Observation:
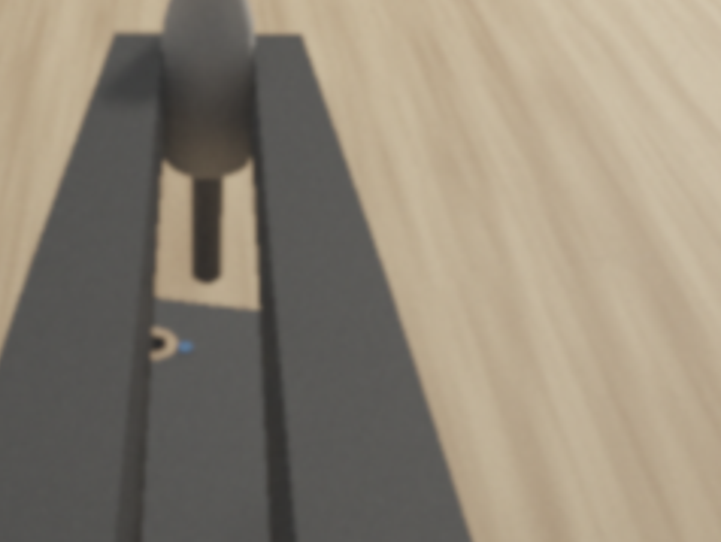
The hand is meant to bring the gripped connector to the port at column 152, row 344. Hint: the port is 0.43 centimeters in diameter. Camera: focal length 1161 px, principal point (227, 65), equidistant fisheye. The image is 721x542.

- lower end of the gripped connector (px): (206, 277)
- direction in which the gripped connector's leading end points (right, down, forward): [-0.01, 0.90, 0.44]
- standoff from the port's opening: 22.3 mm
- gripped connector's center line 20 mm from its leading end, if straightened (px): (201, 141)
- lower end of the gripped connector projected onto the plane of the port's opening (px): (211, 405)
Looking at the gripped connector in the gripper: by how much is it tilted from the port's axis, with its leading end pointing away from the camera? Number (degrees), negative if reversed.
0
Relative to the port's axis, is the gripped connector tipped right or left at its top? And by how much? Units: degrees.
2° right
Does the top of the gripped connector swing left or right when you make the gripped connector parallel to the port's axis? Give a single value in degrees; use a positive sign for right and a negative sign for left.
-2
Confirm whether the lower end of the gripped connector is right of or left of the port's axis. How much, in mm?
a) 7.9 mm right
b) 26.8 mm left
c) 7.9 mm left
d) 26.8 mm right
a
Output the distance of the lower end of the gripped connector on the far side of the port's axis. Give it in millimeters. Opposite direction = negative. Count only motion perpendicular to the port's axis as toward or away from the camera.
-14.1
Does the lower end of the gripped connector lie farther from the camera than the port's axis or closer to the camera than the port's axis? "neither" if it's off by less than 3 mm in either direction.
closer
